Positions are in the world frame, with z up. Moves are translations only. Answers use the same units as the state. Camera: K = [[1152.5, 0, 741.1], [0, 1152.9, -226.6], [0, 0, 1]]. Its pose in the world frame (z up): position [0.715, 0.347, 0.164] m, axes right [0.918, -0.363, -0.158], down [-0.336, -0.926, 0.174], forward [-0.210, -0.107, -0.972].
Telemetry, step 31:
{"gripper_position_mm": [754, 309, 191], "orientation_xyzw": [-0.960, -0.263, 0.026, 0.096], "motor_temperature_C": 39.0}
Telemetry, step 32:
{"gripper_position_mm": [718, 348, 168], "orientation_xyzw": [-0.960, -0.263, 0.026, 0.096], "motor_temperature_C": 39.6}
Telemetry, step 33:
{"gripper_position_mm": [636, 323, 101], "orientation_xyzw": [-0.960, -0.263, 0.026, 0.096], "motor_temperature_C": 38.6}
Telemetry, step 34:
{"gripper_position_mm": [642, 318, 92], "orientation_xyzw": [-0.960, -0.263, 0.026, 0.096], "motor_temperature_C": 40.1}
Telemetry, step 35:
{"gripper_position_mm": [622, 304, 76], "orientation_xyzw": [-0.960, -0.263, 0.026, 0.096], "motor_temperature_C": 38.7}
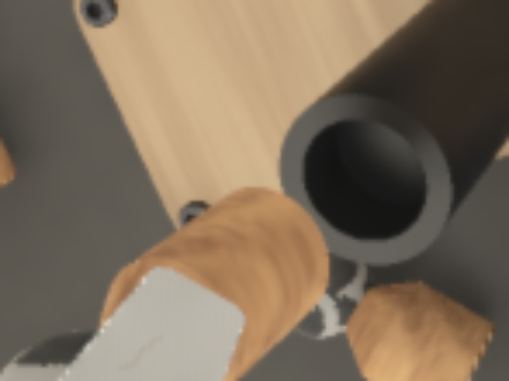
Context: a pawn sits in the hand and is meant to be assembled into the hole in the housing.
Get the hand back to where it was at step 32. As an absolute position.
[718, 348, 168]

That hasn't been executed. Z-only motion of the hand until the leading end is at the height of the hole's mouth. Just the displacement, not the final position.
[0, 0, -15]

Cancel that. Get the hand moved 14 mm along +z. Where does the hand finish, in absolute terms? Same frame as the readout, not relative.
[622, 304, 90]
